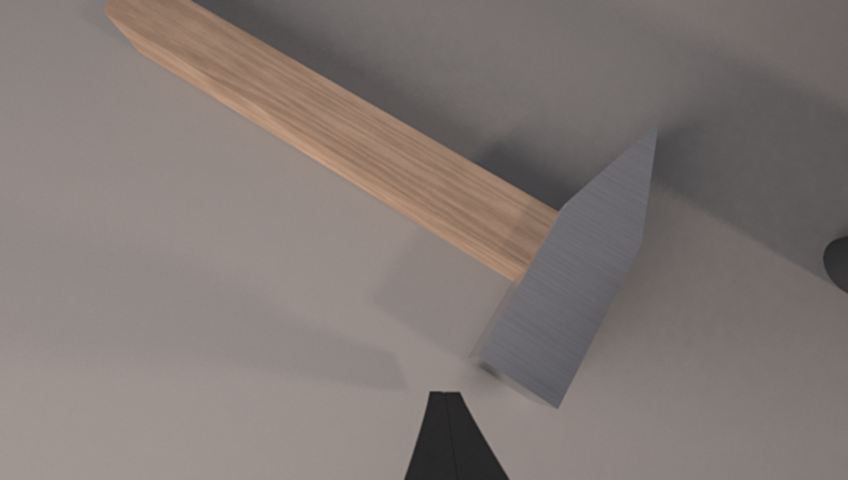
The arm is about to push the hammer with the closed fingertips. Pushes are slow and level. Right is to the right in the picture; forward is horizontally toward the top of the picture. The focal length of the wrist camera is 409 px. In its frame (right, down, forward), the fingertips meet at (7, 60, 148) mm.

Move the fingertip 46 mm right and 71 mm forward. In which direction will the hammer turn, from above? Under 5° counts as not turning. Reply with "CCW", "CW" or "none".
none
